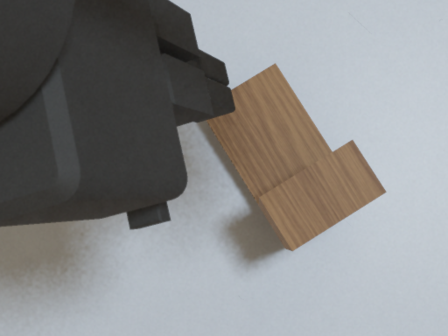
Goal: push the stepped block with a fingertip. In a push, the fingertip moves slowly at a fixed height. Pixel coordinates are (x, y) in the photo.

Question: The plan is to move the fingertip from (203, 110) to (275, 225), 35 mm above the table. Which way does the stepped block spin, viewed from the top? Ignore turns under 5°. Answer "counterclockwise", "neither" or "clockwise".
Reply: counterclockwise
